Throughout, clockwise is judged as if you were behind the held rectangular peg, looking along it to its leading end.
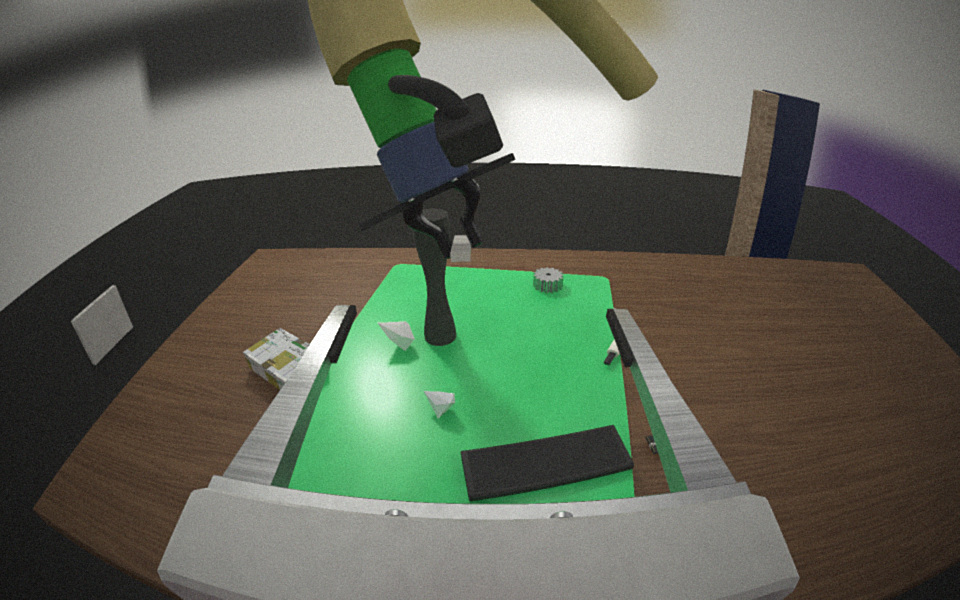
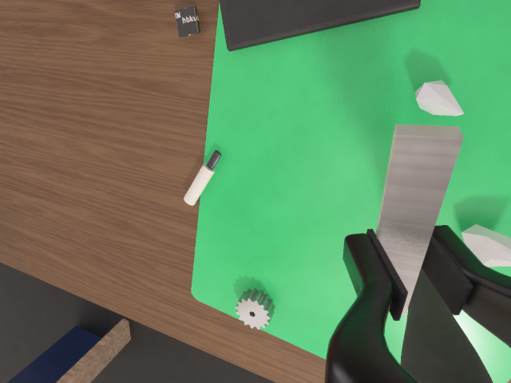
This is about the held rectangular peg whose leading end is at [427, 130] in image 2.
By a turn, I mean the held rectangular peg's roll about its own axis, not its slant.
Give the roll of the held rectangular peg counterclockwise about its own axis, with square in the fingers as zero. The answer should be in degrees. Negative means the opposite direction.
+22
